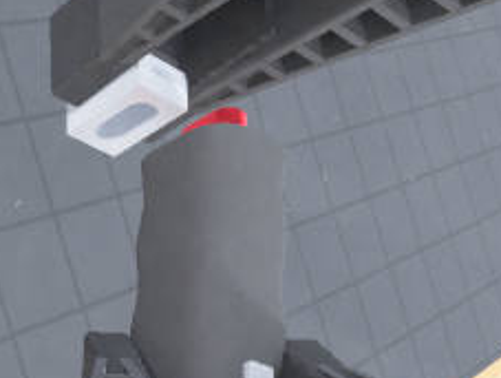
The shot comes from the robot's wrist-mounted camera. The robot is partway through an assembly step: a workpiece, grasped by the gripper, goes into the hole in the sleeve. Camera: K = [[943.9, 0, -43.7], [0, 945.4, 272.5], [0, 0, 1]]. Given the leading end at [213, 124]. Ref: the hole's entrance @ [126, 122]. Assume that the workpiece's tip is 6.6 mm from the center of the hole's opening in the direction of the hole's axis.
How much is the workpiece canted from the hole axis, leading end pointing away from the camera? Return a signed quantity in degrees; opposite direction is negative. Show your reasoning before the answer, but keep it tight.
If it were straight, the workpiece would be seen about 55° from end-on
It's seen about 59° from end-on
Its rear end leans 59 - 55 = 4° away from the camera, so its leading end points towards the camera
Answer: -4
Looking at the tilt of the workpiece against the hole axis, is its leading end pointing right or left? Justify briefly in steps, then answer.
Leading end at [213, 124]
30 mm back along its center line: [207, 278]
If it were straight, that would be at [225, 273]
The difference has a component of 17.2 px left
At about 6.22 px/mm, that's 17.2 / 6.22 = 2.8 mm
Its rear end leans asin(2.8 / 30) = 5° that way, so its leading end points right
Answer: Right
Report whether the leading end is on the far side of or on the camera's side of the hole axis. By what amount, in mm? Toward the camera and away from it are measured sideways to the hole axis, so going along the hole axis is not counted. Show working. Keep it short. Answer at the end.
Leading end at [213, 124], hole at [126, 122]
Gap along the axis ≈ 6.6 mm
Pushed straight in, it lands at [211, 94]
Its miss has a component of 20.5 px towards the camera
Scale that way ≈ 3.19 px/mm
Offset = 20.5 / 3.19 = 6.4 mm
Answer: 6.4 mm to the camera's side
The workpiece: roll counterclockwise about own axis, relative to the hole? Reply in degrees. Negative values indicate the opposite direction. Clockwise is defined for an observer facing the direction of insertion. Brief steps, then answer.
Across its leading end, its midline runs from [200, 118] to [225, 129]
Matched to the hole, that would run from [202, 117] to [224, 130]
So it's rolled about 5° counterclockwise
Answer: +5
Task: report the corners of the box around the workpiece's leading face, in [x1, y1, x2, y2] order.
[183, 106, 245, 140]
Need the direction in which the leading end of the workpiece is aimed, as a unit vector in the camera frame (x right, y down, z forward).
[0.13, -0.92, 0.36]
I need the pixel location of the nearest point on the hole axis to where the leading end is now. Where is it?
[126, 151]
